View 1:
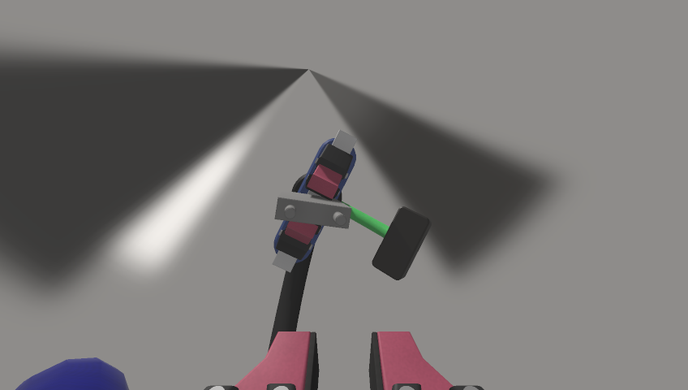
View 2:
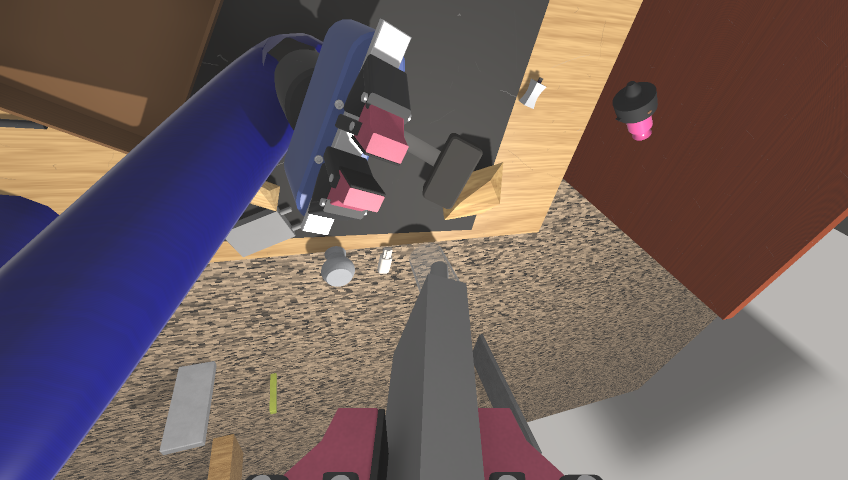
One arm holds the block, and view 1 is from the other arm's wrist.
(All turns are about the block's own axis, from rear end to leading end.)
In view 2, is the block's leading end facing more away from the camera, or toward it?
away
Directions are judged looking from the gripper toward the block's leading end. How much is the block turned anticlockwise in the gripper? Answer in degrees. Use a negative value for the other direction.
-17
